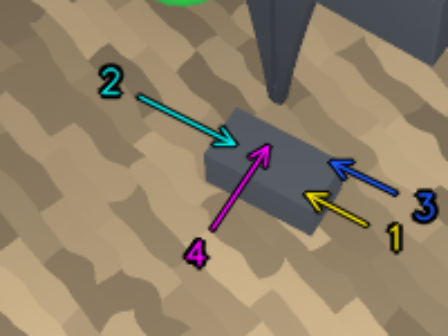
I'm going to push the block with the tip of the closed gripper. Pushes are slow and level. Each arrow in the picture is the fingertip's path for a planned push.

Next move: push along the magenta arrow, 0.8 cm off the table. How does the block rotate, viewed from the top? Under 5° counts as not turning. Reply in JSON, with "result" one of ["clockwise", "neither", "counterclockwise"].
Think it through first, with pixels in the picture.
The push goes from (212, 229) to (267, 146).
In the picture, it goes mostly up.
The center of mass is at (273, 171). Projected to the push's height, it's at (273, 176).
The push's line passes left of the center of mass.
Pushing up, left of the center of mass, turns it clockwise.
Answer: {"result": "clockwise"}
